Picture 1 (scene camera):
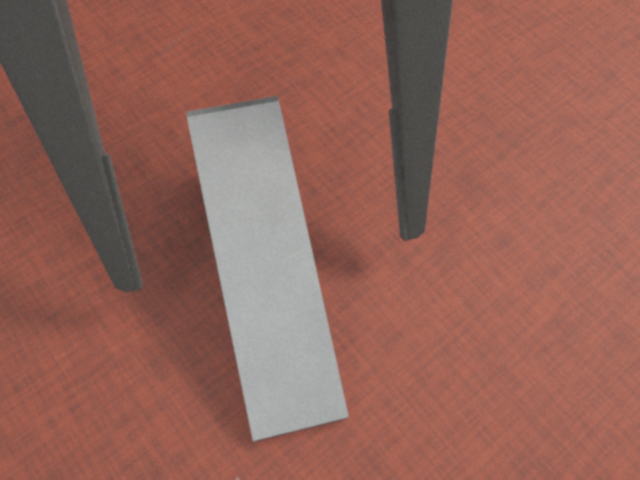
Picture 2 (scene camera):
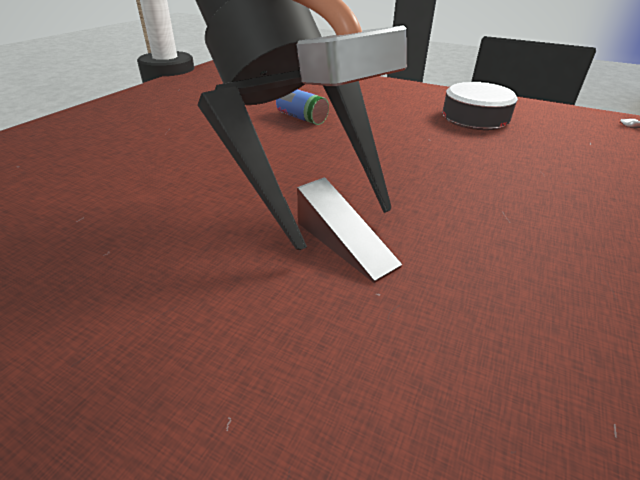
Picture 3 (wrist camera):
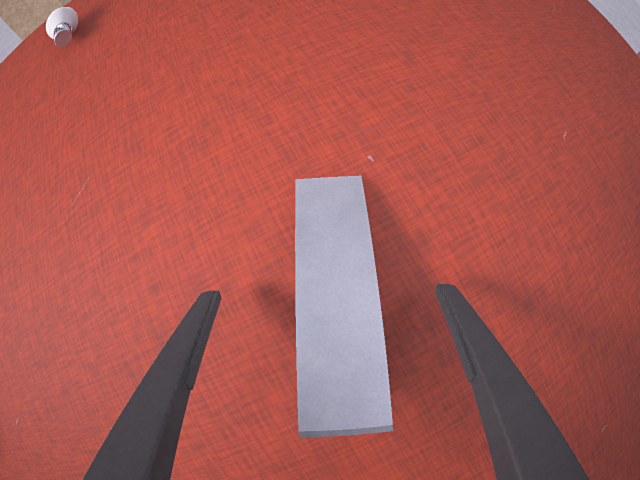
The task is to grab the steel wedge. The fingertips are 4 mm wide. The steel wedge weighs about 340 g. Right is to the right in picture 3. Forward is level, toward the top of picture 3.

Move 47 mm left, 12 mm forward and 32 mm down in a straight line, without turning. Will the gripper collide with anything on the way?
Yes
